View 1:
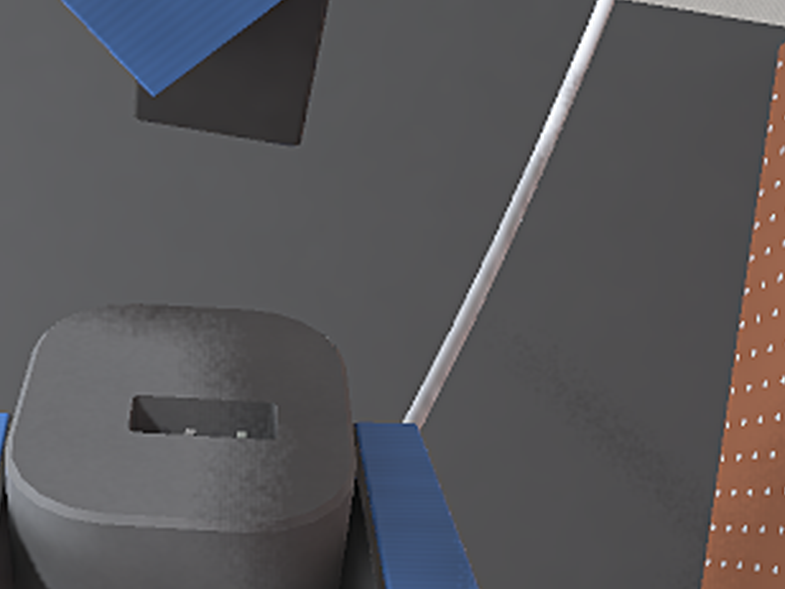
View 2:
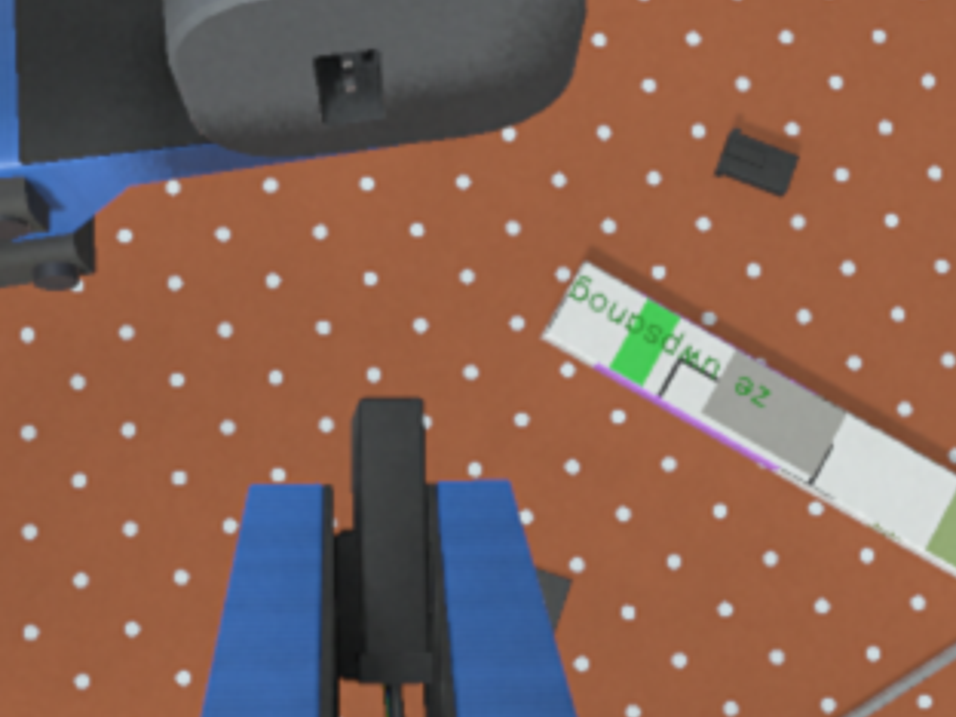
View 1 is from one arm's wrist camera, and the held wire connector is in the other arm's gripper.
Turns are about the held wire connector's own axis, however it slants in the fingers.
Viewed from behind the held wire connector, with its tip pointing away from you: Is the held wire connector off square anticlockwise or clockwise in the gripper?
clockwise
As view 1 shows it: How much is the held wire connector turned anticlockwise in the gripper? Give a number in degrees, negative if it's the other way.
-3.4
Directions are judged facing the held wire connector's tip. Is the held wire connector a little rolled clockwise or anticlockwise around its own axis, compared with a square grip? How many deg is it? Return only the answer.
anticlockwise, 3.4 degrees
